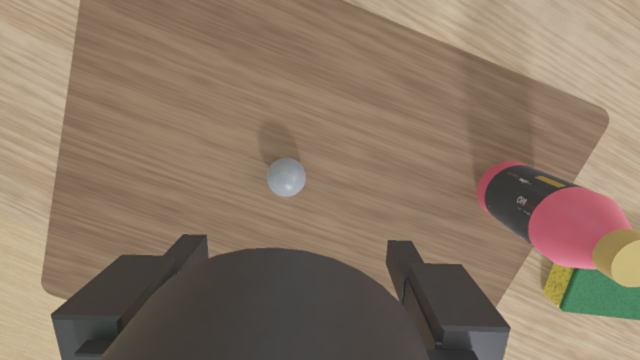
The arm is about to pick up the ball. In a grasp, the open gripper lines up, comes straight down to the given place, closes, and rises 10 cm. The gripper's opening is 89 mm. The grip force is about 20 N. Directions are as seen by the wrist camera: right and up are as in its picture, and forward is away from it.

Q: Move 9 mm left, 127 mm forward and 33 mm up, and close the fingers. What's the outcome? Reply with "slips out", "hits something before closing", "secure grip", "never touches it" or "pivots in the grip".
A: secure grip

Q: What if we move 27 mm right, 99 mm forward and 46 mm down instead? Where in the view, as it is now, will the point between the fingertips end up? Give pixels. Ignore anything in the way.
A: [339, 280]

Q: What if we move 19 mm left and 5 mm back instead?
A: [258, 251]

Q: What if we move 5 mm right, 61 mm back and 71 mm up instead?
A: [299, 62]

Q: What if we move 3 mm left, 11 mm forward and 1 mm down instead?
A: [292, 246]

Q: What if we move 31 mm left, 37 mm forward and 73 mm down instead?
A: [251, 354]

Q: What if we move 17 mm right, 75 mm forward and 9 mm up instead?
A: [328, 215]

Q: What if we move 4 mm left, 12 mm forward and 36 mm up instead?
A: [291, 176]
